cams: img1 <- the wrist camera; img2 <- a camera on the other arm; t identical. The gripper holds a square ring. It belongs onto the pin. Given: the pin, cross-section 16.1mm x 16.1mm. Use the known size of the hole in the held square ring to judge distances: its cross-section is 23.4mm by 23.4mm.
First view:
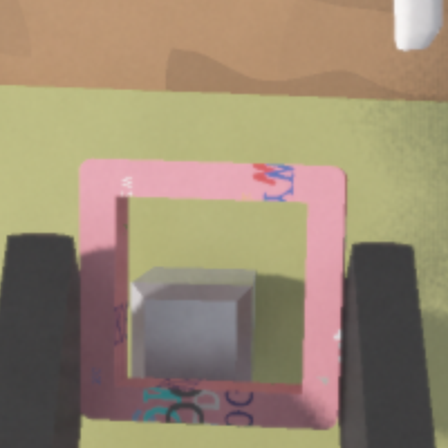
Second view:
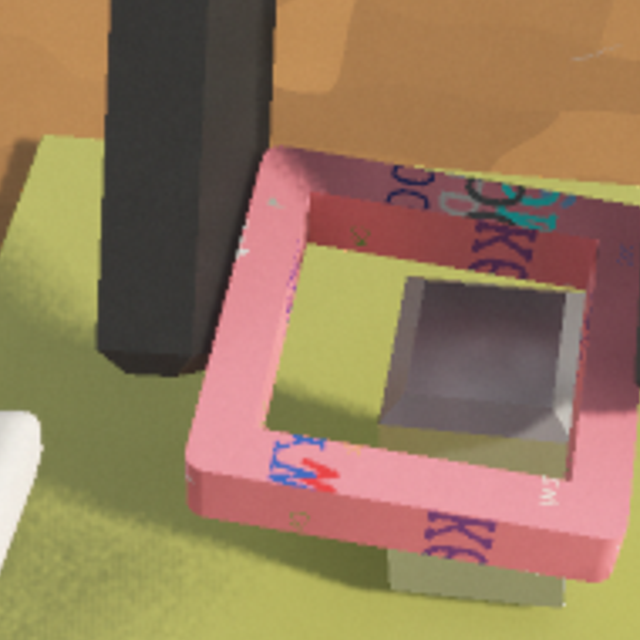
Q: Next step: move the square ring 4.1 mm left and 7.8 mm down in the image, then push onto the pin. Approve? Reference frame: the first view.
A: No. Tilt the square ring's back end 6.8° right, pivoting on its leading end. Then make that move, and guide it straight on.
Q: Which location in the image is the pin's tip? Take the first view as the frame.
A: x=190, y=345
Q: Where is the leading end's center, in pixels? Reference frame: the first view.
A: x=218, y=290
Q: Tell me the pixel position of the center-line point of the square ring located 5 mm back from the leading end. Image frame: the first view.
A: x=211, y=294
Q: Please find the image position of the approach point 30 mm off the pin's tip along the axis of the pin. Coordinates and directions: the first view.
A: x=167, y=388
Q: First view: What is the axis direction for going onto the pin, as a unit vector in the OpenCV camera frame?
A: [-0.06, -0.14, 0.99]
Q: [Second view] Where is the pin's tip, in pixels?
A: x=487, y=342
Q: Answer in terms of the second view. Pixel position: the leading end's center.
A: x=426, y=379
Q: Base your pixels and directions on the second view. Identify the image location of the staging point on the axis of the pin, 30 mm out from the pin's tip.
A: x=487, y=79
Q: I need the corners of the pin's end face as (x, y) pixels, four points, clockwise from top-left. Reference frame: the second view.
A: x=425, y=280, x=566, y=293, x=552, y=407, x=404, y=392
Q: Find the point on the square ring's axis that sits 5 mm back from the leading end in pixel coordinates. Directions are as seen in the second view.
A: x=432, y=341
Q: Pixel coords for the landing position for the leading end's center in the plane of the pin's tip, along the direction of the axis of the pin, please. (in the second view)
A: x=428, y=413
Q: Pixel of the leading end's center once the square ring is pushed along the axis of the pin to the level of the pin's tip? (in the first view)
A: x=220, y=287
